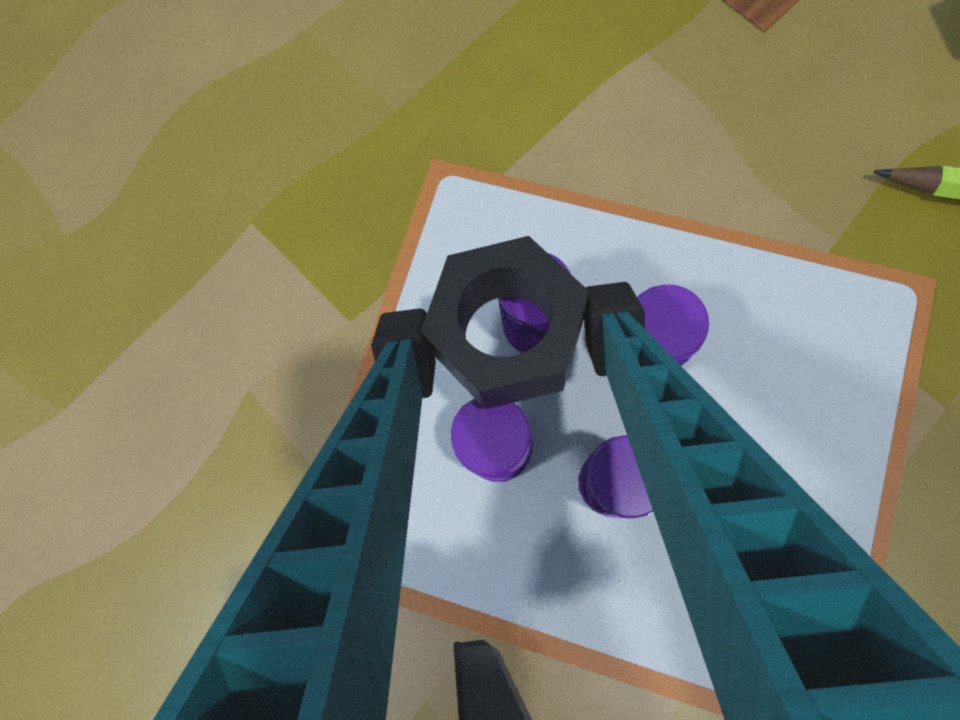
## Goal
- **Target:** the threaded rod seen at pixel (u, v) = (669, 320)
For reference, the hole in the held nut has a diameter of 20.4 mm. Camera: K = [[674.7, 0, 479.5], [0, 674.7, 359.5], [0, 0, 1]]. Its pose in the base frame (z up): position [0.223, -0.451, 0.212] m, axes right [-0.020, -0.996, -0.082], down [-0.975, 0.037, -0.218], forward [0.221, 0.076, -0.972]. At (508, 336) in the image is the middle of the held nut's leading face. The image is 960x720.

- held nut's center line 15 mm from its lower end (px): (505, 314)
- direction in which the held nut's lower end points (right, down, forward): [0.09, 0.29, 0.95]
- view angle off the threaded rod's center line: 19.2°
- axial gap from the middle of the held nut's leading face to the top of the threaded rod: 0.71 cm
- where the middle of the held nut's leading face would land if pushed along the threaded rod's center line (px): (509, 343)
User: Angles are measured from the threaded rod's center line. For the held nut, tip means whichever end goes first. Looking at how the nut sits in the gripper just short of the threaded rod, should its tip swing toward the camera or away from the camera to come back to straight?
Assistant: Its tip should swing 3.9° away from the camera.
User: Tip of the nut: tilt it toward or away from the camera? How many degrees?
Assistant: Away, 3.9°
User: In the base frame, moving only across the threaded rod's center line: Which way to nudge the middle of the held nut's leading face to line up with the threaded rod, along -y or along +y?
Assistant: -y
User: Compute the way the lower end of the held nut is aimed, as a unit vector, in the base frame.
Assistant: [-0.07, 0.00, -1.00]
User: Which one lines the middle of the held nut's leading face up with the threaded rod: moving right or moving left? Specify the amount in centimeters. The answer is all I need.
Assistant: right, 3.59 cm
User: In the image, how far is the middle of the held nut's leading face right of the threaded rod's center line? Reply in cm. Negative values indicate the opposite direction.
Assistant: -3.59
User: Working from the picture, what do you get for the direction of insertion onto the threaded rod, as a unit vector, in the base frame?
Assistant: [0.00, 0.00, -1.00]
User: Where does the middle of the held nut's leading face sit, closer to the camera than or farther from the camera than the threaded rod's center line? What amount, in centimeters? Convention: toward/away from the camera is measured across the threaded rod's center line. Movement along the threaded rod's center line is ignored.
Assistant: closer, 1.66 cm
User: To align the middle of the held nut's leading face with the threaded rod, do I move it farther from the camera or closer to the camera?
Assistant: farther
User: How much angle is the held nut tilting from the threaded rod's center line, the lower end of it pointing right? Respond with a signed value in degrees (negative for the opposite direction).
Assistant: 1.6
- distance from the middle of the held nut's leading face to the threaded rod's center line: 3.95 cm
